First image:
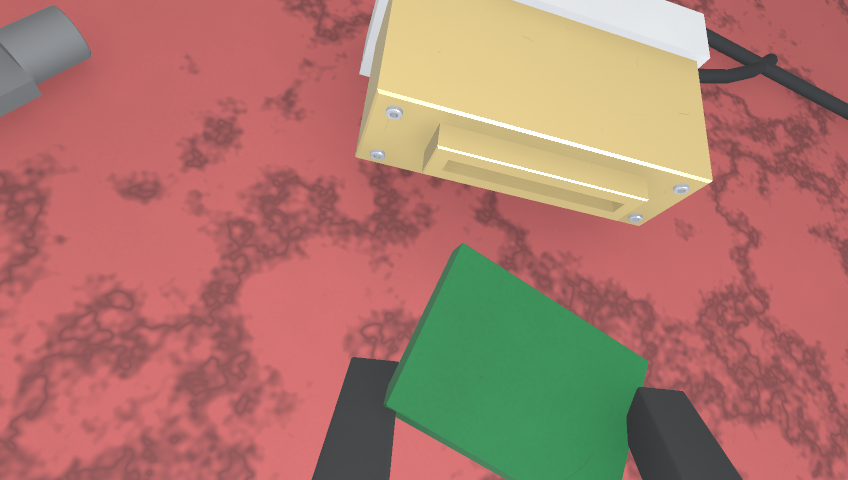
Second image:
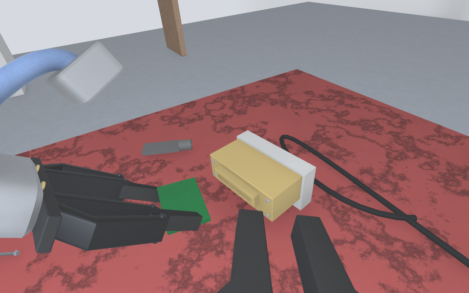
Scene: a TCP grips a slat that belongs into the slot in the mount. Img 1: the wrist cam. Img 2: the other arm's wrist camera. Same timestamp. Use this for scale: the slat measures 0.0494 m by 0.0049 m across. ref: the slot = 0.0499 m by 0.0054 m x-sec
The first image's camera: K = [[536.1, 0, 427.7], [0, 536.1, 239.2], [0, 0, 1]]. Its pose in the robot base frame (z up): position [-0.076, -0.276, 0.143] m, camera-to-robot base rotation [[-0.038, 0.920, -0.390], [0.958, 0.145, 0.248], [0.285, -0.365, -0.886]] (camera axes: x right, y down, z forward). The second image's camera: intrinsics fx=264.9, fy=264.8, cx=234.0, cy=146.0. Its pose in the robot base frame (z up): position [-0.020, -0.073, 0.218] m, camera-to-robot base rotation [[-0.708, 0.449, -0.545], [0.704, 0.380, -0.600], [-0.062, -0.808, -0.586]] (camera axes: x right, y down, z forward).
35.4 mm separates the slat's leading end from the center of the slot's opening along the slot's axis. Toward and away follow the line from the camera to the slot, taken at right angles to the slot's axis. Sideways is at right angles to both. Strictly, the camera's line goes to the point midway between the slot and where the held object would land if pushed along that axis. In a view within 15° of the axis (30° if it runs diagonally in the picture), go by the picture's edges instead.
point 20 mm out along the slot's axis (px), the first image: (533, 258)
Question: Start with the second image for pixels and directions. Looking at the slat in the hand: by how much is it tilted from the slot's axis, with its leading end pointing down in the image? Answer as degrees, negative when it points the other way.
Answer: 16
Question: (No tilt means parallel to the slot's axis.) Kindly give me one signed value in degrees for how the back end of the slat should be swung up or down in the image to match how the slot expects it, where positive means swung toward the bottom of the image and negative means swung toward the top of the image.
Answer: +16°
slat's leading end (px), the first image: (552, 306)
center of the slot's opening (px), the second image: (233, 187)
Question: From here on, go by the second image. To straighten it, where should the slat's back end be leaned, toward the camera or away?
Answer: It should be leaned toward the camera.
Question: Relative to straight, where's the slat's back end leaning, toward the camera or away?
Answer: It's leaning away from the camera.
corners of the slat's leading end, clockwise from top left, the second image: (194, 177), (210, 217), (210, 221), (195, 180)
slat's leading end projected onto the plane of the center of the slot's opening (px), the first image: (553, 166)
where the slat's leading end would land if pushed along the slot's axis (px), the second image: (232, 178)
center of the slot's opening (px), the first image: (535, 187)
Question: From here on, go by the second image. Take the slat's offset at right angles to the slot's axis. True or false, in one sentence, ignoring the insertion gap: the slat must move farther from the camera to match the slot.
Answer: True, it must move farther from the camera.
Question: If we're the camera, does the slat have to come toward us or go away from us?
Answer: away from us
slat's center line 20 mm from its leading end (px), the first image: (523, 390)
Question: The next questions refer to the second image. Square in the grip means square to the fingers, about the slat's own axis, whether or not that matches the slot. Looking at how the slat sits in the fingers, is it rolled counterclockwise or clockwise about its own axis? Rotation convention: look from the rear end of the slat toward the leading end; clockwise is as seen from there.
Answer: clockwise
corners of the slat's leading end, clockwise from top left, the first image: (453, 249), (463, 242), (648, 360), (633, 364)
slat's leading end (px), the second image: (202, 197)
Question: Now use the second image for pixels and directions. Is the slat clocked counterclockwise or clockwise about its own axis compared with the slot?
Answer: clockwise
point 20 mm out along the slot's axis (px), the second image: (217, 197)
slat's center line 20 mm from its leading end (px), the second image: (180, 204)
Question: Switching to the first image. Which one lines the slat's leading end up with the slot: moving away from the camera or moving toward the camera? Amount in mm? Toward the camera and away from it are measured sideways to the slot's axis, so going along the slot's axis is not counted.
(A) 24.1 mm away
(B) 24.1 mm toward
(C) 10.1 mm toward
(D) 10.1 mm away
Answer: D
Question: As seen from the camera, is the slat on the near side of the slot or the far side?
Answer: near
